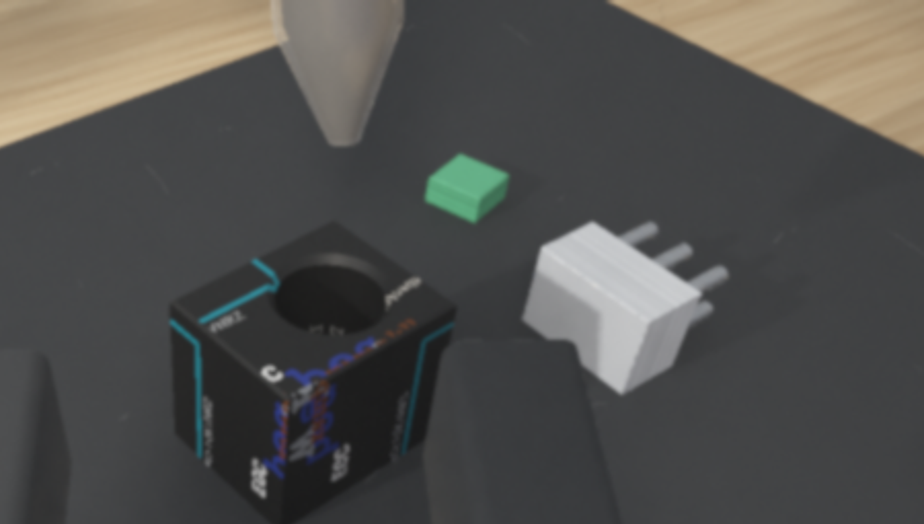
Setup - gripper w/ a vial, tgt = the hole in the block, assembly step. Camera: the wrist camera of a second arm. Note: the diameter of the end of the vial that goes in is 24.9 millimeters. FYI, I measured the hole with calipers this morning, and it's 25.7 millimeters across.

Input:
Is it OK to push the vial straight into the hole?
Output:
Not yet. Swing the vial's back end 8.3° to the right and 13.4° toward the viewer, pivoting on its tip. Then slide it straight in.
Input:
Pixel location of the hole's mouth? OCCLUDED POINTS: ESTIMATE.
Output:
(330, 292)
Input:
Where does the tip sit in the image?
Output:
(344, 141)
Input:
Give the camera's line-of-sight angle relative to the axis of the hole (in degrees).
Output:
51.4°
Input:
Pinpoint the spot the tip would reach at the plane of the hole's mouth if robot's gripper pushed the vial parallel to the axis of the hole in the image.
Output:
(329, 293)
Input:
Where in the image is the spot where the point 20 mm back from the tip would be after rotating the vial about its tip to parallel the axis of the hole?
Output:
(353, 46)
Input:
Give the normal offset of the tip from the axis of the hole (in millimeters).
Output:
0 mm
